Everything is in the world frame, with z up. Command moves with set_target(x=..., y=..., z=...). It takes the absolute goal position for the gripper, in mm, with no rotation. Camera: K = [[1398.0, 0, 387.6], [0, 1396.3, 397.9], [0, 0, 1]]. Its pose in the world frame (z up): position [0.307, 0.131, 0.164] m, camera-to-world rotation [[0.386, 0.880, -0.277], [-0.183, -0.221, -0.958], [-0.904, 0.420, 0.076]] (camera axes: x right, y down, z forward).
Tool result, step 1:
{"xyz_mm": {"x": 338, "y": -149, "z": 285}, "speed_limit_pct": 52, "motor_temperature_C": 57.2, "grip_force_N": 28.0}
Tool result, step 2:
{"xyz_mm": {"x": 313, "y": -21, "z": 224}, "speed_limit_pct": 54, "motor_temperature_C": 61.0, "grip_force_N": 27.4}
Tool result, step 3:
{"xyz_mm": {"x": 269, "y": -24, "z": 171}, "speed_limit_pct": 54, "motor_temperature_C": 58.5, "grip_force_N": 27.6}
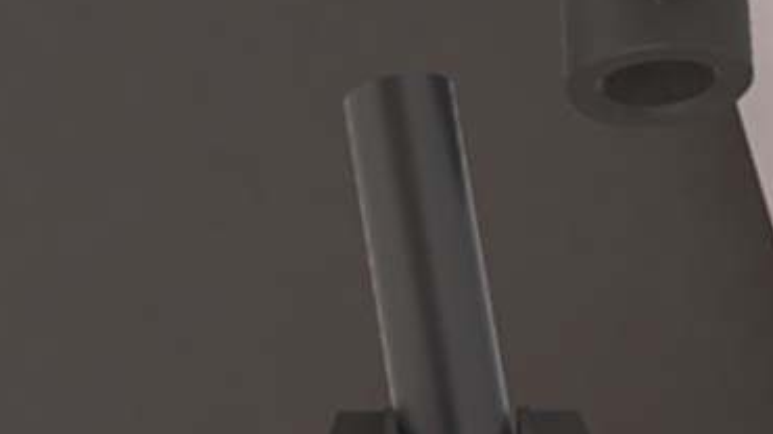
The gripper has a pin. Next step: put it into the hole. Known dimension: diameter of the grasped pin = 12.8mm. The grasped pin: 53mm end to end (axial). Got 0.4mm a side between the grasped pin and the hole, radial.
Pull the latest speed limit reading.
54%
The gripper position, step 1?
{"x": 338, "y": -149, "z": 285}
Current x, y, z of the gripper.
{"x": 269, "y": -24, "z": 171}
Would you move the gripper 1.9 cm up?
set_target(x=269, y=-24, z=190)
